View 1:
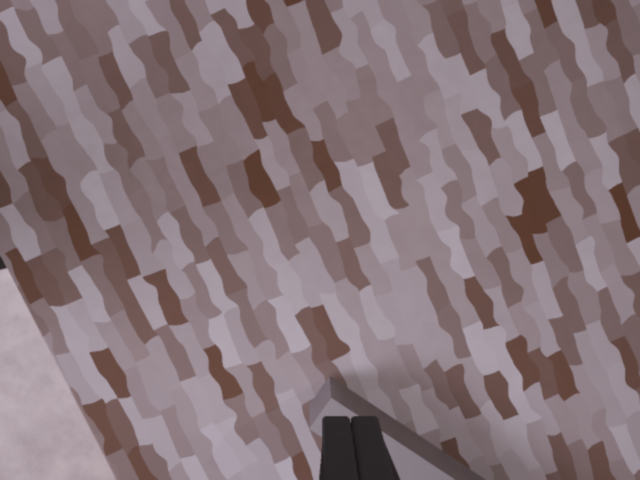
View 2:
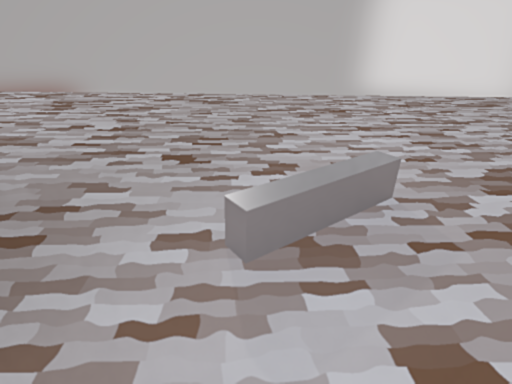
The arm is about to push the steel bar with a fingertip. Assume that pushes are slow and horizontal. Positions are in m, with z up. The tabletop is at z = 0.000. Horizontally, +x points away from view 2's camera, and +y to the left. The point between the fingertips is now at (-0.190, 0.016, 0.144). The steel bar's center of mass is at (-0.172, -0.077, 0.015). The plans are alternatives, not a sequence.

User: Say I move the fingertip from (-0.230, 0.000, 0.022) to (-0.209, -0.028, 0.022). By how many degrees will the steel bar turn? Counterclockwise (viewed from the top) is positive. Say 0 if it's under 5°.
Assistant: 0

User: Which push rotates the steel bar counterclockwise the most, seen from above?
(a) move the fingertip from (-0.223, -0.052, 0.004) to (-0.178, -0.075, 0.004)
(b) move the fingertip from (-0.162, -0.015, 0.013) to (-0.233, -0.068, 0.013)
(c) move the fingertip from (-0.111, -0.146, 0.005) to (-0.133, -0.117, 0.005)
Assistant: (b)

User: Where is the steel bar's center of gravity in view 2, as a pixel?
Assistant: (323, 196)

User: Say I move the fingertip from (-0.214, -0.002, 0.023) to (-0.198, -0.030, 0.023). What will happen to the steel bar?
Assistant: It slides along with almost no turn.

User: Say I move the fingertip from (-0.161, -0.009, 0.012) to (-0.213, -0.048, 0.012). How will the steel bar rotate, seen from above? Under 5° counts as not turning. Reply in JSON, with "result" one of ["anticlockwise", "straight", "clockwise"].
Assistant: {"result": "anticlockwise"}

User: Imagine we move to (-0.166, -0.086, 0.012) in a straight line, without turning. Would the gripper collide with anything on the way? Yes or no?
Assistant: Yes

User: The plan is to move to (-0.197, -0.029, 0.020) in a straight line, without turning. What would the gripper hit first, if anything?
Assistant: The steel bar

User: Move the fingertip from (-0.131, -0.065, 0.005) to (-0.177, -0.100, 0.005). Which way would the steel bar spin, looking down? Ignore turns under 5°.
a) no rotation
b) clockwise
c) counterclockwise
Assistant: b

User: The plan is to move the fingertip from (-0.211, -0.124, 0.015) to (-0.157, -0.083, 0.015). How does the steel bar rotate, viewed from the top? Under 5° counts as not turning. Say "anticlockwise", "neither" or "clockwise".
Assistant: anticlockwise

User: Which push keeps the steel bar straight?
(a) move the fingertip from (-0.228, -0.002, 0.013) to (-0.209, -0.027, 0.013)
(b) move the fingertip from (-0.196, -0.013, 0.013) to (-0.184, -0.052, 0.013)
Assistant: (a)

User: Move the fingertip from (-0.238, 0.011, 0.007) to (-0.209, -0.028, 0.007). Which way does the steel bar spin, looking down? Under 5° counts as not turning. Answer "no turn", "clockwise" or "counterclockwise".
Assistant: no turn

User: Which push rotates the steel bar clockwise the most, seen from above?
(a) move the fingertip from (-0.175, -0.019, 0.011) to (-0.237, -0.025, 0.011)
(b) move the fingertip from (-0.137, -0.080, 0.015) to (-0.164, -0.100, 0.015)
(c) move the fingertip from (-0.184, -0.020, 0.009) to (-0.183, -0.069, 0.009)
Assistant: (b)
